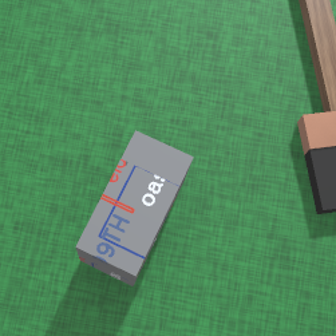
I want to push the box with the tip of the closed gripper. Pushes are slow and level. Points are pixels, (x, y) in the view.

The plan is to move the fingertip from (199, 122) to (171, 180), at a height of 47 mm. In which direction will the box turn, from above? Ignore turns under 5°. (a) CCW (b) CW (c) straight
b
